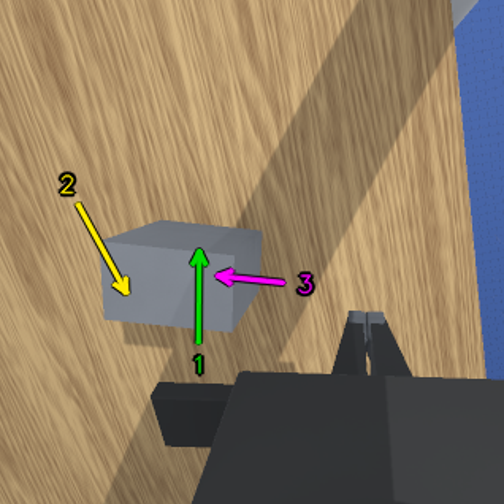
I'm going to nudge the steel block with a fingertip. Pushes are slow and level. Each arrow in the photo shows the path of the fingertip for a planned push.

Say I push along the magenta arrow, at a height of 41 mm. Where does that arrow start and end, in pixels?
From (283, 282) to (218, 275)

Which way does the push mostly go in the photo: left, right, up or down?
left

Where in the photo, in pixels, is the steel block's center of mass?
(192, 269)

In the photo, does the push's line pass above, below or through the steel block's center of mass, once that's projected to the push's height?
Through it

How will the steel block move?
It slides along with almost no turn.
